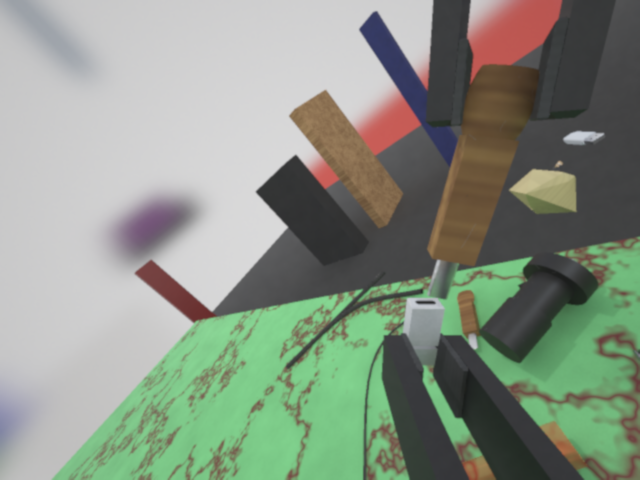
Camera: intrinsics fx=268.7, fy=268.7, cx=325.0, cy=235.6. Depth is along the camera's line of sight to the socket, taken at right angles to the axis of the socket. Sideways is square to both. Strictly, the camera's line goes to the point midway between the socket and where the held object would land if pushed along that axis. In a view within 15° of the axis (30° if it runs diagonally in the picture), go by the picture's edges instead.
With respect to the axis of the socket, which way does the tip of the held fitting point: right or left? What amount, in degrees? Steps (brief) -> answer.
Tip at (437, 296)
50 mm back along its center line: (493, 119)
If it were straight, that would be at (467, 117)
The difference has a component of 27.0 px right
At about 4.74 px/mm, that's 27.0 / 4.74 = 5.7 mm
Its rear end leans asin(5.7 / 50) = 7° that way, so its tip points left
Answer: Left, 7°
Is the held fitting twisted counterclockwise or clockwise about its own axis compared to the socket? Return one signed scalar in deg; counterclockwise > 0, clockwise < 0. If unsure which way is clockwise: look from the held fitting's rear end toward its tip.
-9
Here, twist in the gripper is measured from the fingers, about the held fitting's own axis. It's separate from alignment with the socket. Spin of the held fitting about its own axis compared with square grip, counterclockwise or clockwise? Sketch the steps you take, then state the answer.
Across its tip, its midline runs from (427, 294) to (447, 298)
Square in the fingers, that would run from (427, 293) to (447, 300)
So it's rolled about 22° counterclockwise
Answer: Counterclockwise
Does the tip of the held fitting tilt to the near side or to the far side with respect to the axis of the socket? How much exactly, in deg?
Near side, 3°
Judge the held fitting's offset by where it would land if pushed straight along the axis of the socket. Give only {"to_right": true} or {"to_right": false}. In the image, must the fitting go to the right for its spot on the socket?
{"to_right": false}
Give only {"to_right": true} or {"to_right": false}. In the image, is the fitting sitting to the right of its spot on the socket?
{"to_right": true}
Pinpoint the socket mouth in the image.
(425, 302)
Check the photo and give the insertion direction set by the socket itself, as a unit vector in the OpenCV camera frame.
[0.00, 0.94, 0.35]
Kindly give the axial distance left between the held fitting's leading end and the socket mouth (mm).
2.3 mm
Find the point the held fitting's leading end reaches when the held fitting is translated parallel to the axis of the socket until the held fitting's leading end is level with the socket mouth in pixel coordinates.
(435, 302)
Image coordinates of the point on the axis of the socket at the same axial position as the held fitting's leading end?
(426, 296)
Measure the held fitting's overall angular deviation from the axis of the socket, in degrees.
7°
